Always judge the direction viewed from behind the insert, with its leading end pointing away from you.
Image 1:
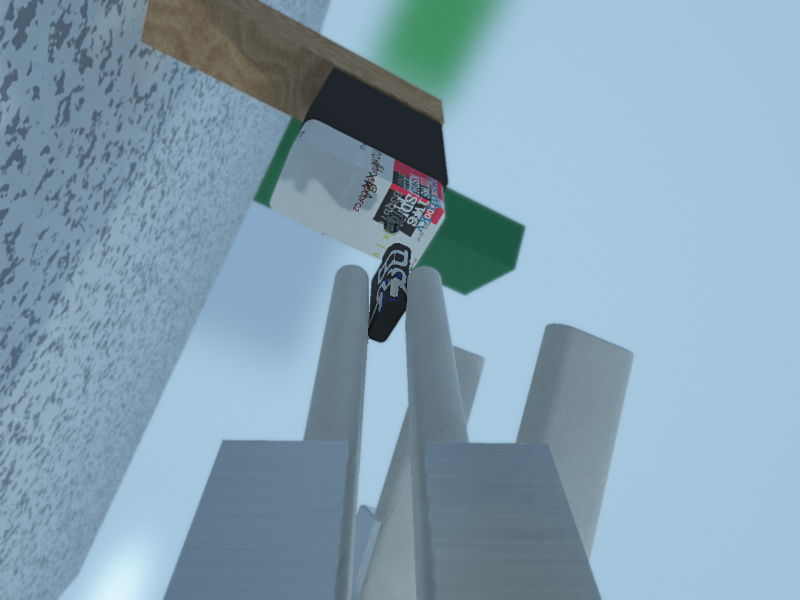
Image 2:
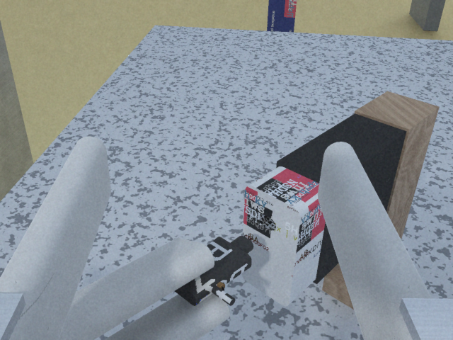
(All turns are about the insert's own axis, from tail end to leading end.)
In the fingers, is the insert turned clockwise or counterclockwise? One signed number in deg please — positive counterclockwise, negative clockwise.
-25.1

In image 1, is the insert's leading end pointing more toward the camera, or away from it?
away
